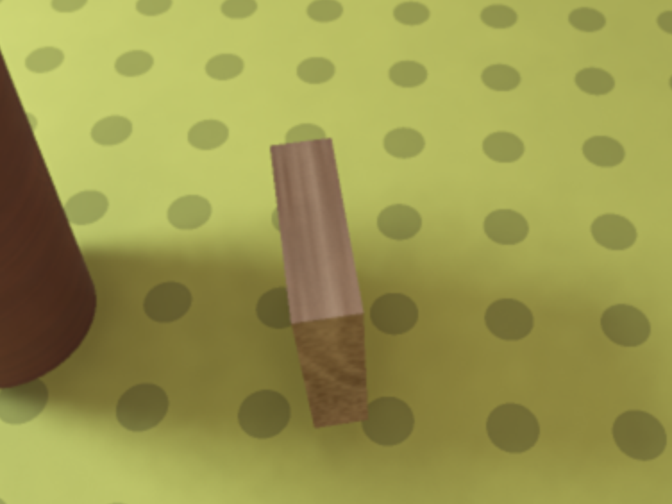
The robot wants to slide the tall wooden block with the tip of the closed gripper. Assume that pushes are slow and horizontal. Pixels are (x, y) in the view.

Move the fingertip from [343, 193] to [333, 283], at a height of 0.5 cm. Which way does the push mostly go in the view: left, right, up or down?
down

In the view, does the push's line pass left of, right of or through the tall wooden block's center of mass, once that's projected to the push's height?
Through it

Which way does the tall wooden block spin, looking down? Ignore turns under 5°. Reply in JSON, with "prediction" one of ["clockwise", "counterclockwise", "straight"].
{"prediction": "straight"}
